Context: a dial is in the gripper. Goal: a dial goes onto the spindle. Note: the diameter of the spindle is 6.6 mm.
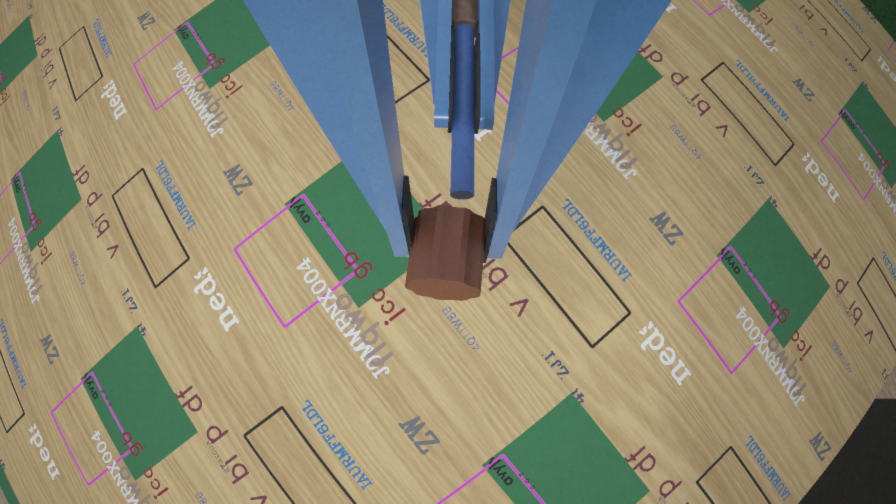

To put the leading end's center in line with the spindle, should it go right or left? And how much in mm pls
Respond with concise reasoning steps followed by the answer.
Leading end at (450, 220), spindle at (462, 195)
Gap along the axis ≈ 8.5 mm
Pushed straight on, it lands at (451, 190)
Its miss has a component of 10.8 px left
Scale that way ≈ 3.74 px/mm
Offset = 10.8 / 3.74 = 2.9 mm
Answer: Right, 2.9 mm
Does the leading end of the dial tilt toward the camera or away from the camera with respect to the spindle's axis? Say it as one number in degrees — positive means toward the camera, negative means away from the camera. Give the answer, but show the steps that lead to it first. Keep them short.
If it were straight, the dial would be seen about 71° from end-on
It's seen about 66° from end-on
Its back end leans 71 - 66 = 5° toward the camera, so its leading end points away from the camera
Answer: -5
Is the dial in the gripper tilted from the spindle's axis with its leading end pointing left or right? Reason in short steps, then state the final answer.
Leading end at (450, 220)
10 mm back along its center line: (446, 256)
If it were straight, that would be at (449, 258)
The difference has a component of 3.0 px left
At about 3.97 px/mm, that's 3.0 / 3.97 = 0.8 mm
Its back end leans asin(0.8 / 10) = 5° that way, so its leading end points right
Answer: Right
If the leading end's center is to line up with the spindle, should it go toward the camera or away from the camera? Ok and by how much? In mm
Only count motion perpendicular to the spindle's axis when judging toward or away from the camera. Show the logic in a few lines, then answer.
Leading end at (450, 220), spindle at (462, 195)
Gap along the axis ≈ 8.5 mm
Pushed straight on, it lands at (451, 190)
Its miss has a component of 4.7 px toward the camera
Scale that way ≈ 1.42 px/mm
Offset = 4.7 / 1.42 = 3.3 mm
Answer: Away, 3.3 mm
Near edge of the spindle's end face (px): (462, 190)
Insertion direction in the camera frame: [0.02, -0.96, 0.27]
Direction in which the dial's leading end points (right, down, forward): [0.10, -0.93, 0.35]
